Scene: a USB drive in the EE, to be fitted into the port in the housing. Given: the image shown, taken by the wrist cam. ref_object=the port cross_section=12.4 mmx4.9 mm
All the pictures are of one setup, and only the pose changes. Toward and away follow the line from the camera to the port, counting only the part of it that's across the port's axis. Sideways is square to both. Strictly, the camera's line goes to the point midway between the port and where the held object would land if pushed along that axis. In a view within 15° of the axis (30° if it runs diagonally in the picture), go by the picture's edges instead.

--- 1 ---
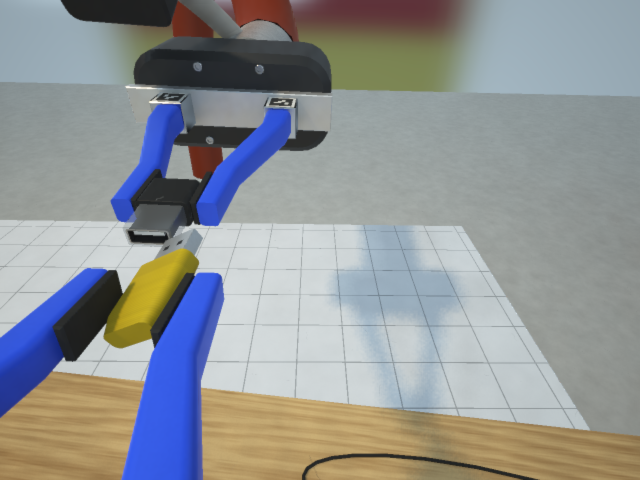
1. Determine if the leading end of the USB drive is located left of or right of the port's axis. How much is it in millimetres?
Right, 9.4 mm

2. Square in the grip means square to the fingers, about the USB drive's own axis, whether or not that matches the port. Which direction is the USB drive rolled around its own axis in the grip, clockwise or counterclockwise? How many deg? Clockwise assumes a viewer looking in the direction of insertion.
Counterclockwise, 29 degrees

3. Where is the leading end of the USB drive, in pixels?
(184, 239)

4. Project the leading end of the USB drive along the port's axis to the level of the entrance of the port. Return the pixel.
(184, 238)

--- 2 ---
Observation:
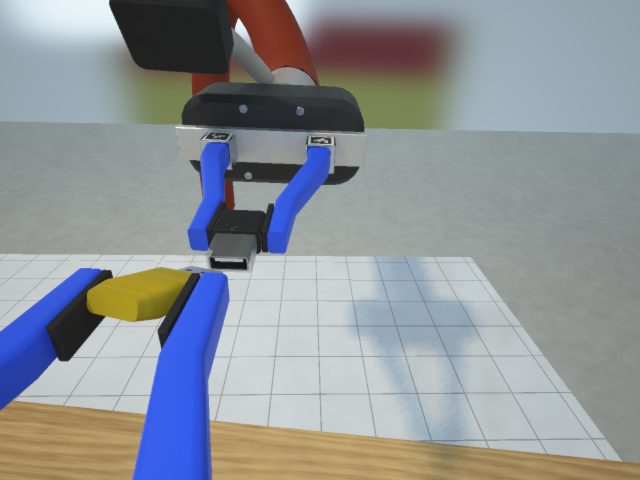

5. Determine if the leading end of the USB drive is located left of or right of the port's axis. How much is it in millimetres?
Left, 5.3 mm

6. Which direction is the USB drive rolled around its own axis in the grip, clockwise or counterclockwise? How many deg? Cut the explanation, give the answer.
Clockwise, 4 degrees

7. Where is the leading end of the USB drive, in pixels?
(206, 275)

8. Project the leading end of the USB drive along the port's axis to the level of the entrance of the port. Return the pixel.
(211, 263)

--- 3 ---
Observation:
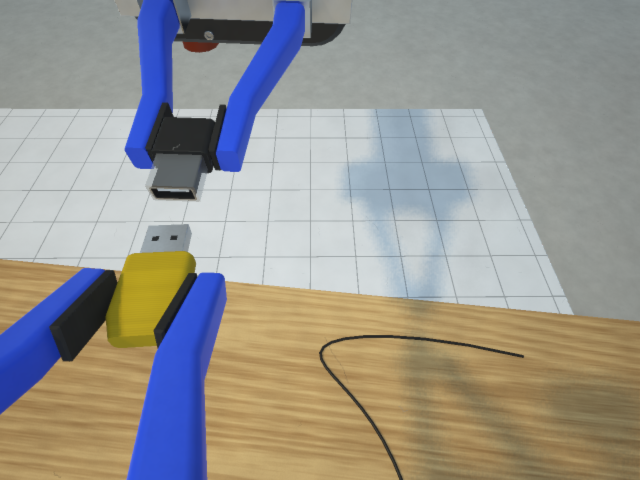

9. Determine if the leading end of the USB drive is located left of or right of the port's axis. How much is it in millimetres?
Right, 2.1 mm

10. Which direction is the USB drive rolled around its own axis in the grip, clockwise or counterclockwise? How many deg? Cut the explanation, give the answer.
Counterclockwise, 1 degree

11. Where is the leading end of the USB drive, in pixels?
(170, 229)

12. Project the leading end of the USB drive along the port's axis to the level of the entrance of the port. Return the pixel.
(177, 204)

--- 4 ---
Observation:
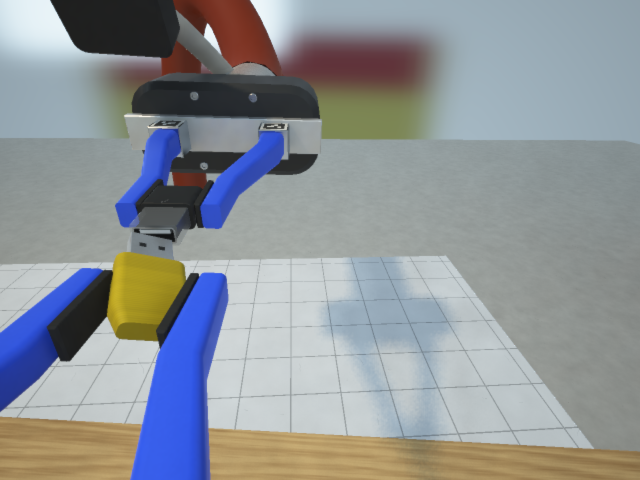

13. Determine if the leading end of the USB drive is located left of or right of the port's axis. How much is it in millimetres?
Left, 0.1 mm

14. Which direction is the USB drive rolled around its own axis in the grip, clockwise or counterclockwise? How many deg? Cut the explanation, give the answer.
Clockwise, 29 degrees

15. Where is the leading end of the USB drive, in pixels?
(150, 241)

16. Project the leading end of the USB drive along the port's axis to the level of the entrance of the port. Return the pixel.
(154, 235)

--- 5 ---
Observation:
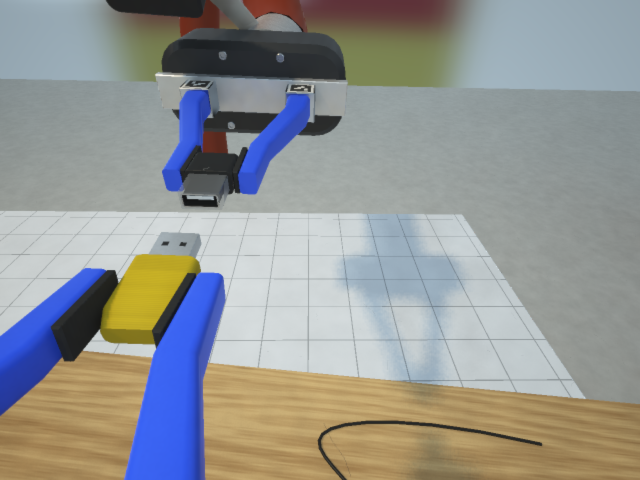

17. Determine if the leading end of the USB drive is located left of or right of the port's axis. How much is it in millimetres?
0.0 mm

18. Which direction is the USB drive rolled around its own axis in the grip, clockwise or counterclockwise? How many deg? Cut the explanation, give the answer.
0 degrees

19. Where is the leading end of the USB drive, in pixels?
(181, 237)

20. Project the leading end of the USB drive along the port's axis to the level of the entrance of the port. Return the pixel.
(200, 201)

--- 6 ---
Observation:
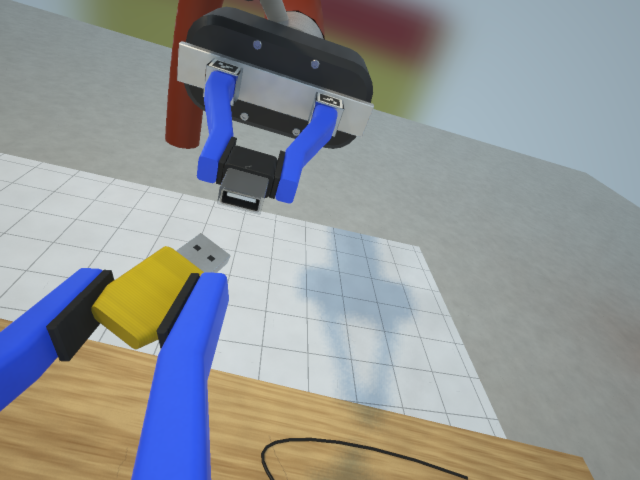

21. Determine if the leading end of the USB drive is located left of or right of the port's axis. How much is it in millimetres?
Left, 2.8 mm

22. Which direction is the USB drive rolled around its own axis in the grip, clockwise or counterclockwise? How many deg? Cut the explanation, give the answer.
Clockwise, 26 degrees

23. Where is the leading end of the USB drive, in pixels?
(214, 248)

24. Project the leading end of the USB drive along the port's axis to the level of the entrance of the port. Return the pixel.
(225, 219)

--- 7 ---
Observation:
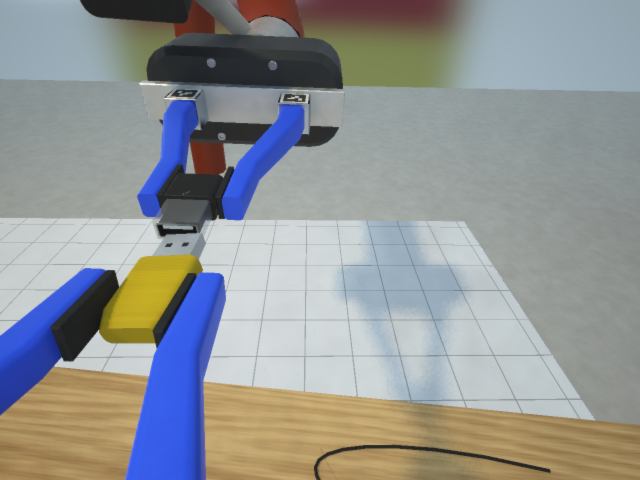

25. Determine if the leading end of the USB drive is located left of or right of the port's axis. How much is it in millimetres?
Right, 3.4 mm

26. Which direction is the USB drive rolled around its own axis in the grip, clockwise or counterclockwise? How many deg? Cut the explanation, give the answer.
Counterclockwise, 8 degrees

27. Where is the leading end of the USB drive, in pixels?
(186, 239)

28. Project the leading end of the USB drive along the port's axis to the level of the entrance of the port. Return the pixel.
(189, 232)
